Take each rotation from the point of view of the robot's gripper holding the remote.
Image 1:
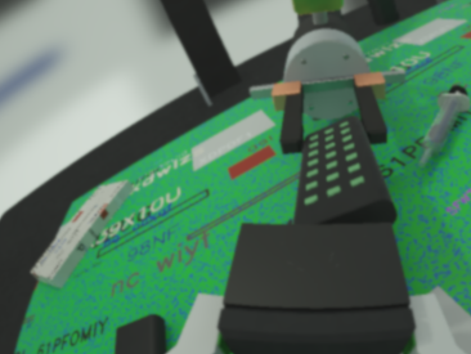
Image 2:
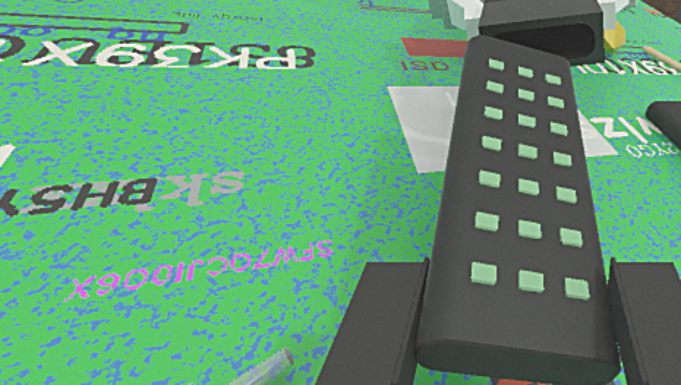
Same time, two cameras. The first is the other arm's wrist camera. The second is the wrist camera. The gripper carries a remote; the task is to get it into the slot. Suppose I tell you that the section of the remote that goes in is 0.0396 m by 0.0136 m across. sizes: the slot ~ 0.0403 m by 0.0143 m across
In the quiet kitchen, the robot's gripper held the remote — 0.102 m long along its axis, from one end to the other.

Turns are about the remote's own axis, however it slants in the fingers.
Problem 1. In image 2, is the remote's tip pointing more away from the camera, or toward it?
away

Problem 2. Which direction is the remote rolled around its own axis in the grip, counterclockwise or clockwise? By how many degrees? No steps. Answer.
clockwise, 18.1°
